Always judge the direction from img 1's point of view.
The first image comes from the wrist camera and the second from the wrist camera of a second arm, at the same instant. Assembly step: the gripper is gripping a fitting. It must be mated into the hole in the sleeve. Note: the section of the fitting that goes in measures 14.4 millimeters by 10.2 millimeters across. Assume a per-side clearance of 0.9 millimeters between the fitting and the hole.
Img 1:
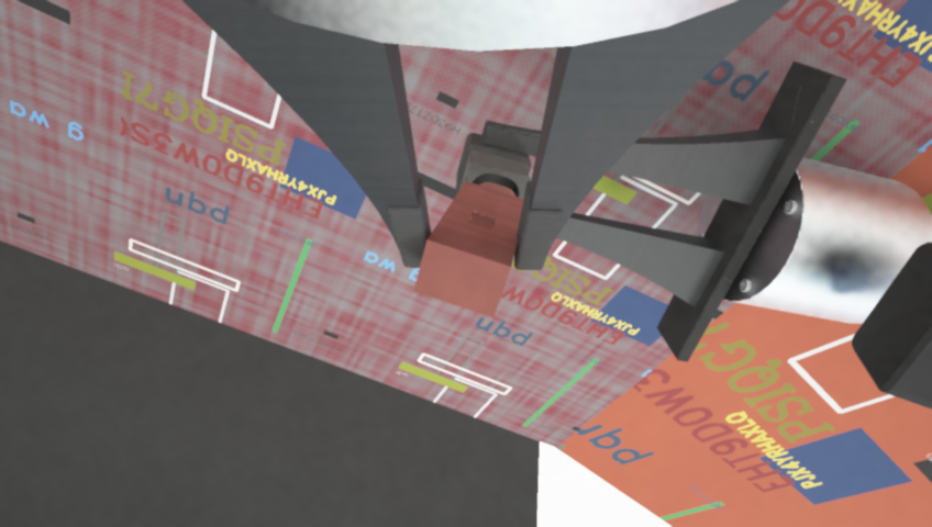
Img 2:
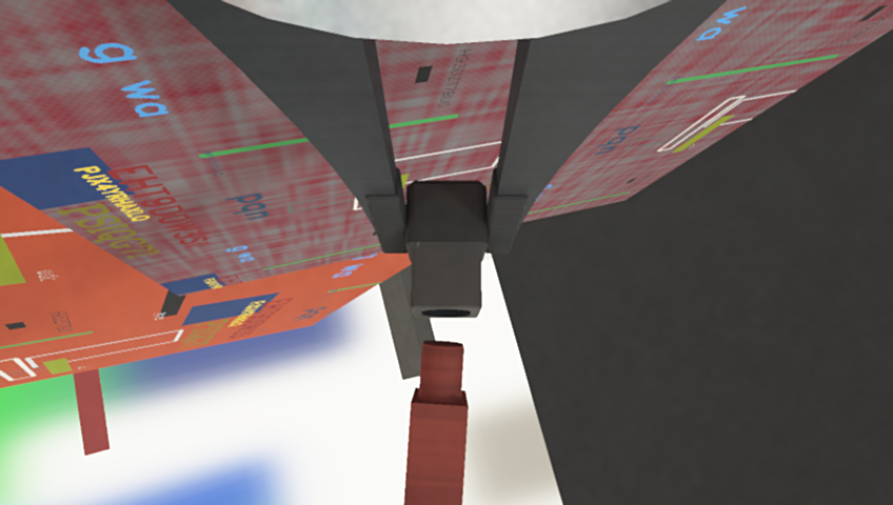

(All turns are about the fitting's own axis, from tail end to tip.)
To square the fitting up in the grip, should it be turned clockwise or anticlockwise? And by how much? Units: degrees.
anticlockwise, 15°
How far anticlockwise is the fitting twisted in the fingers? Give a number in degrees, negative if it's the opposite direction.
-15
